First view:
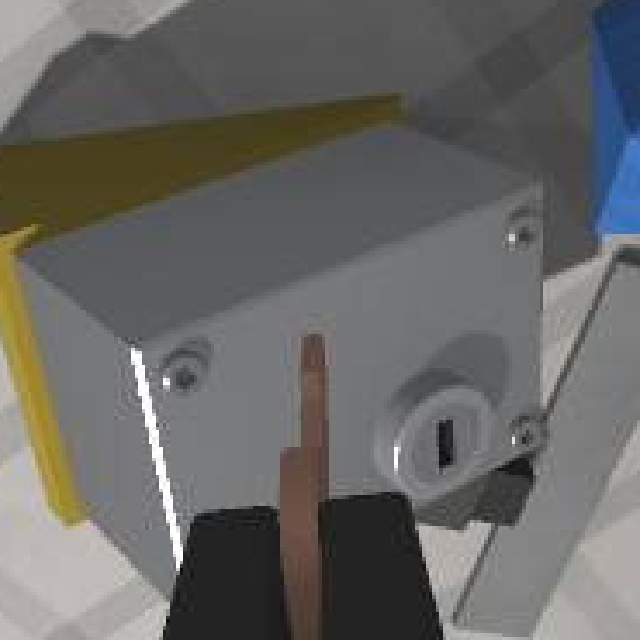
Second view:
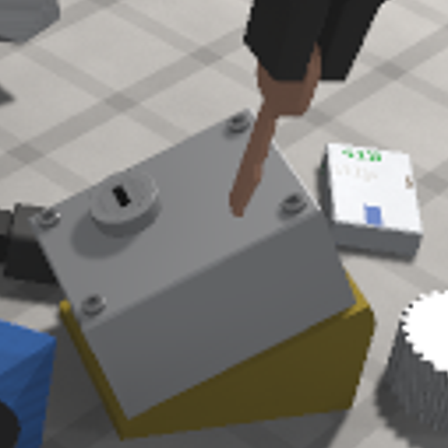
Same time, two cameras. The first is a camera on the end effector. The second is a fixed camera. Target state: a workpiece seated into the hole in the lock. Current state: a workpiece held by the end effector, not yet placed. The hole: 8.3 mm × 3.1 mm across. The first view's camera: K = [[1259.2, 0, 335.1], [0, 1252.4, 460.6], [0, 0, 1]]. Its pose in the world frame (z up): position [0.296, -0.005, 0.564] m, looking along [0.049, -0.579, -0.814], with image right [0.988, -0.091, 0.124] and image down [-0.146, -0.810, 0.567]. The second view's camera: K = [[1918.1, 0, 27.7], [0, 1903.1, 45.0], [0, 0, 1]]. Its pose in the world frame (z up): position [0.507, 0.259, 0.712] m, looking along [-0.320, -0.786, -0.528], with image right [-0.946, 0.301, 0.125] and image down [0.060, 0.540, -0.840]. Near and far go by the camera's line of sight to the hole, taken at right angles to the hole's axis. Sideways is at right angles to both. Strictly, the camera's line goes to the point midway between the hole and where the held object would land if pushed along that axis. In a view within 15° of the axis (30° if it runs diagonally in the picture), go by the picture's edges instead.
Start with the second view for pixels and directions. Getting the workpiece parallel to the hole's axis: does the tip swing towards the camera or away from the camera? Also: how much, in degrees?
4 degrees away

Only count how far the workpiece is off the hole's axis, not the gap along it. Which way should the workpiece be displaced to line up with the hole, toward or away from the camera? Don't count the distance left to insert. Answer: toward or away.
away

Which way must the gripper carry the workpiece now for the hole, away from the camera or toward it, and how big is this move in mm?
Away from the camera, 26 mm.

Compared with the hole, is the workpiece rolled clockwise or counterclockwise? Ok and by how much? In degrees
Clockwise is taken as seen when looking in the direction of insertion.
2 degrees counterclockwise

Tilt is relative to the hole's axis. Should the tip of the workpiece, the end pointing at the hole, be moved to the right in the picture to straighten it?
Yes

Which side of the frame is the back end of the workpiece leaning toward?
Right
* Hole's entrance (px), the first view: [446, 443]
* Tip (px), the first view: [313, 342]
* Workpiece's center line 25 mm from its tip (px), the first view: [313, 454]
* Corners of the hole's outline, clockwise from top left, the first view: [436, 424], [453, 416], [455, 461], [439, 469]
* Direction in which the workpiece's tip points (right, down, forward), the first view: [-0.01, -0.58, 0.81]
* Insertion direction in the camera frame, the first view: [-0.57, -0.43, 0.70]
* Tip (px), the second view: [236, 213]
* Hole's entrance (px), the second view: [121, 196]
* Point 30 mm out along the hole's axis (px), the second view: [85, 119]
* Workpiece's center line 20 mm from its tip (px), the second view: [259, 150]
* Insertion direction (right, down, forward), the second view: [0.34, 0.71, 0.62]
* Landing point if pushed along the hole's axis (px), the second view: [240, 222]
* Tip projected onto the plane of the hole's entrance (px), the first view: [298, 332]
